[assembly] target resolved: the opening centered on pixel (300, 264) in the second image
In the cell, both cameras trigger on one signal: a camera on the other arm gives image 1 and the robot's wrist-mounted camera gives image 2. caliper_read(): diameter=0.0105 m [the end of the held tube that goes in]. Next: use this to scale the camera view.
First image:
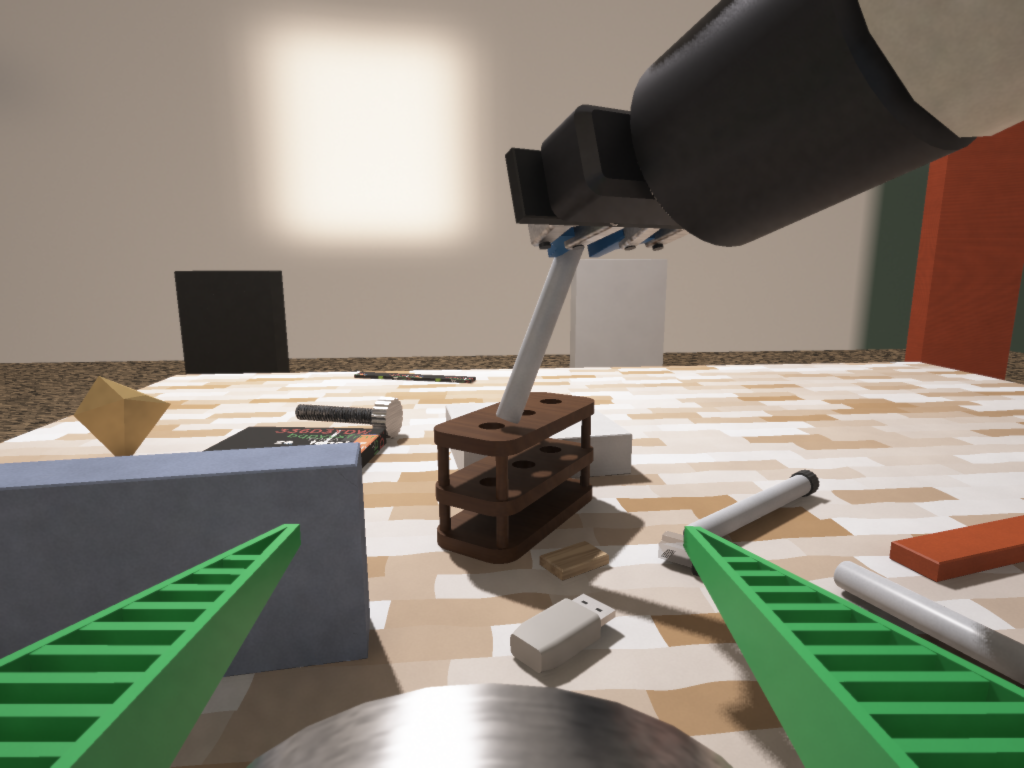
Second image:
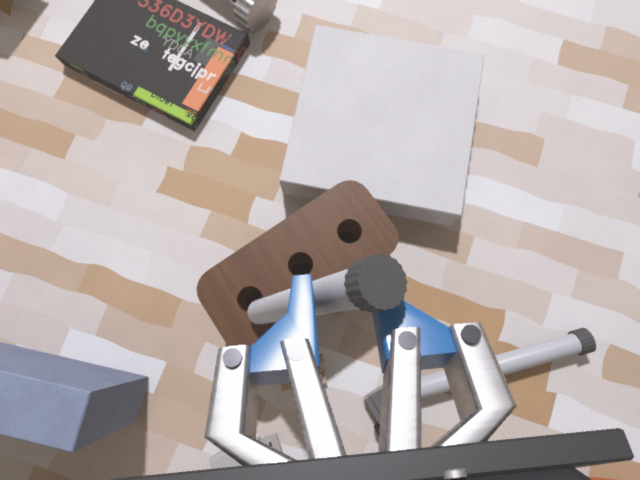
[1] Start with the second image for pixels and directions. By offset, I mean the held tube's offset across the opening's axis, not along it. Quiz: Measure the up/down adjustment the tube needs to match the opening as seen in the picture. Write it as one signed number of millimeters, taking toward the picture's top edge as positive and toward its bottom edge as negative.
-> +21 mm
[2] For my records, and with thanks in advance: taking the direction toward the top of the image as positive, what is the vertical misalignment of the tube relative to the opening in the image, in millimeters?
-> -21 mm
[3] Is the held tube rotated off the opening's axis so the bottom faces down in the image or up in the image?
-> Down
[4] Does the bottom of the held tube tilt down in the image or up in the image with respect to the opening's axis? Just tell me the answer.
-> Down
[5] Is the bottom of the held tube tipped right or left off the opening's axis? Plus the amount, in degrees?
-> 23 degrees left
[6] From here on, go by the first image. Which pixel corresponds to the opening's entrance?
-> (523, 412)
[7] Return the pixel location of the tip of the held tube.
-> (506, 419)
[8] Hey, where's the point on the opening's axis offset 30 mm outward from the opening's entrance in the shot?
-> (523, 349)
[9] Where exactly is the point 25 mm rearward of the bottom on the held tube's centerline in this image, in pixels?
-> (527, 364)
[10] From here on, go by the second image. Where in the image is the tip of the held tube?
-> (258, 312)
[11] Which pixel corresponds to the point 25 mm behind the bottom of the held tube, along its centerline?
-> (276, 307)
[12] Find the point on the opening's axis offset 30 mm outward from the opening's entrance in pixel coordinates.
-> (296, 253)
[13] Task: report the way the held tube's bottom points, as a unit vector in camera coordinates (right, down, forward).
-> [-0.39, 0.22, 0.89]
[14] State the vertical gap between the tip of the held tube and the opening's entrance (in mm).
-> 4
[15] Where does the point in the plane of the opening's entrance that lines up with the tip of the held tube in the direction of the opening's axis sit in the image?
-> (259, 312)
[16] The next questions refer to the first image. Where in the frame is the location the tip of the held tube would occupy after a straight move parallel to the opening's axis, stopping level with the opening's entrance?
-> (506, 428)
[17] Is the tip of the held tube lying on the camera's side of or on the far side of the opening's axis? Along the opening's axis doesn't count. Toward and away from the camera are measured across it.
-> Camera's side
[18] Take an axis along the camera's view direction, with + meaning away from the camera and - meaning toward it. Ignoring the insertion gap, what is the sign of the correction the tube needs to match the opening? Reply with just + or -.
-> +
